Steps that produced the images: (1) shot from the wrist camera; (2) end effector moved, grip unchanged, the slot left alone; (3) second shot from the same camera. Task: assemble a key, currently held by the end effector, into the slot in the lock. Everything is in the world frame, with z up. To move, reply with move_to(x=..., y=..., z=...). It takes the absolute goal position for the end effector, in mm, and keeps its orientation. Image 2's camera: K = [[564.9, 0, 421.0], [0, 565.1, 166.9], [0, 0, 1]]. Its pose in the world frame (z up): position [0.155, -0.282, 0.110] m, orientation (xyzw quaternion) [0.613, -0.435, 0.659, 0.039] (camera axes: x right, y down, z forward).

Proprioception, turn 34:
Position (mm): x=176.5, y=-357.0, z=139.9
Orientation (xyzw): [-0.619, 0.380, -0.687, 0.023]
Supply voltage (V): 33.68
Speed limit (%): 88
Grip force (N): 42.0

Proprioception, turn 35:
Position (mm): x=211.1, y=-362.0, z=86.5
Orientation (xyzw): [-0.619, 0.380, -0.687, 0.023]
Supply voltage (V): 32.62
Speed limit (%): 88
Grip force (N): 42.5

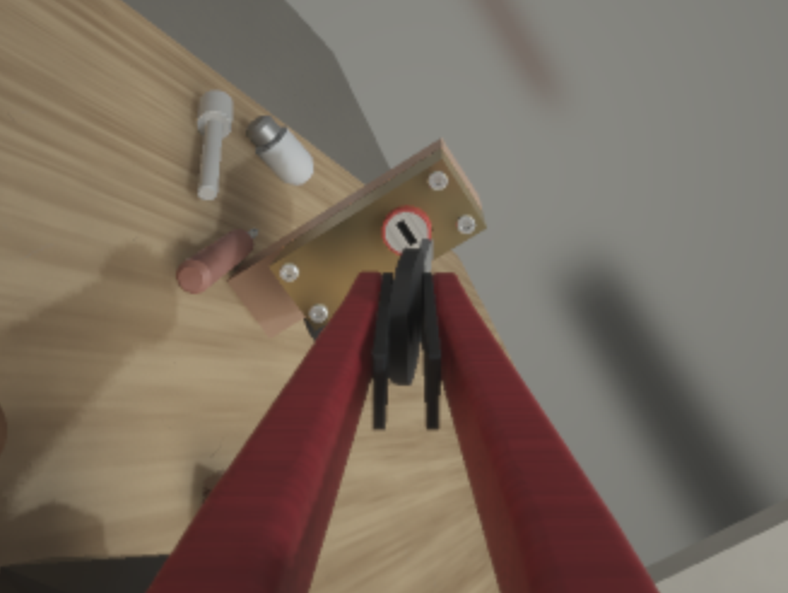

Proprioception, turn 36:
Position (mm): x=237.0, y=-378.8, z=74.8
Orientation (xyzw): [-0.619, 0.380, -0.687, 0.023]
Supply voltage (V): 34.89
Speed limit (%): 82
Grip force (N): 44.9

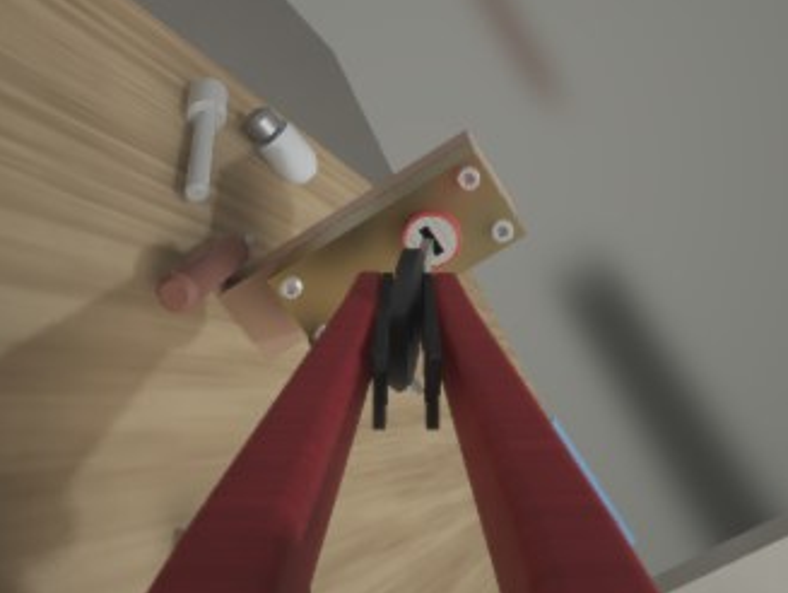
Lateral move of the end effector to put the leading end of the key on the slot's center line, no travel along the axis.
move_to(x=236.2, y=-380.1, z=74.8)
